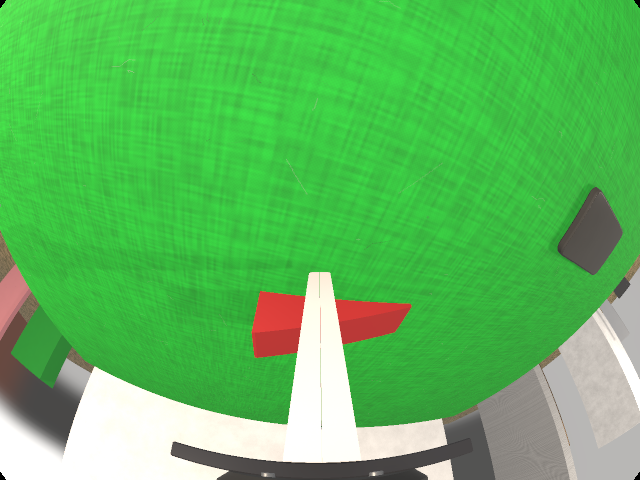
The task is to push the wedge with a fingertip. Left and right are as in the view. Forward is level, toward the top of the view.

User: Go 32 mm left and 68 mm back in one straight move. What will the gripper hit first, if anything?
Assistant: The wedge
